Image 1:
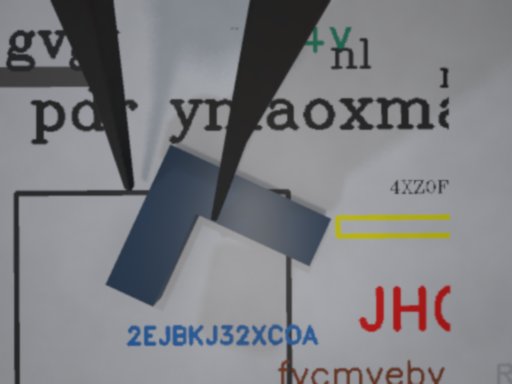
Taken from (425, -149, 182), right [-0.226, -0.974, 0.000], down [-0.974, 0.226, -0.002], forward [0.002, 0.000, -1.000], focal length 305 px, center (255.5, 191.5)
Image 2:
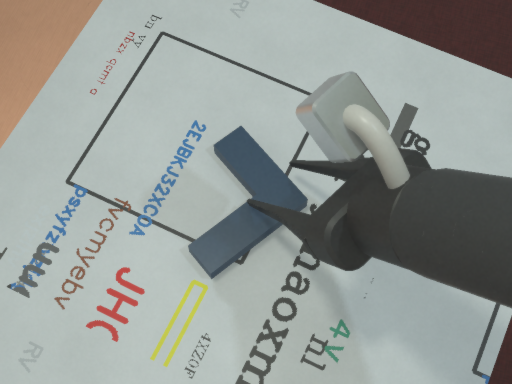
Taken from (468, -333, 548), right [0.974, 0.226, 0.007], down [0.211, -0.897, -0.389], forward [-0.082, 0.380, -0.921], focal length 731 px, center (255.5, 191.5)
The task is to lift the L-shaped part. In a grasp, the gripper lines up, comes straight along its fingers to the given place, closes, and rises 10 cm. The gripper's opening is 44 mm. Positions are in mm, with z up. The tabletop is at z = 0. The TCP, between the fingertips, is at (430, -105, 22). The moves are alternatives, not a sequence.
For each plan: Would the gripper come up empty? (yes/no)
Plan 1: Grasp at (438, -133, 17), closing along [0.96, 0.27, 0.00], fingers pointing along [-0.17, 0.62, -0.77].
yes
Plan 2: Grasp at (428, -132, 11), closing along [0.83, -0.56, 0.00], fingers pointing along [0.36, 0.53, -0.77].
no
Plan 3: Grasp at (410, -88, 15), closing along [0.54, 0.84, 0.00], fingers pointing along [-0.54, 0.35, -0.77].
no
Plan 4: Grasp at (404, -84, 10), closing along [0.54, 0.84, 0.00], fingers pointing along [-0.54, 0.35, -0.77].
no
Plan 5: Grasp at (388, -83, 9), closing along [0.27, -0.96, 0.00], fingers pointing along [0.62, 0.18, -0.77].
yes
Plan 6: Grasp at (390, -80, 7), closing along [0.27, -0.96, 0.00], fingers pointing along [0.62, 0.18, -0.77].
yes
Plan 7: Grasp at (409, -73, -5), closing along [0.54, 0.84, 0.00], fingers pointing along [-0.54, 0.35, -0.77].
yes
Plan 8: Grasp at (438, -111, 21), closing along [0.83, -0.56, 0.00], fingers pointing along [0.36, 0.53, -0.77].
yes
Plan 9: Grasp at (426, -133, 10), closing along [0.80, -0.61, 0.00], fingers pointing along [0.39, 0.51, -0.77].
no
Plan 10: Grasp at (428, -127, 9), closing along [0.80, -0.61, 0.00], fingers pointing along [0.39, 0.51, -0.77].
no
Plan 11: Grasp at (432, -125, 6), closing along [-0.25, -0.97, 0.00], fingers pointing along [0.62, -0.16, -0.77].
yes
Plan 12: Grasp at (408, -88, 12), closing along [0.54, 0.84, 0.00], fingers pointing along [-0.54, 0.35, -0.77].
no
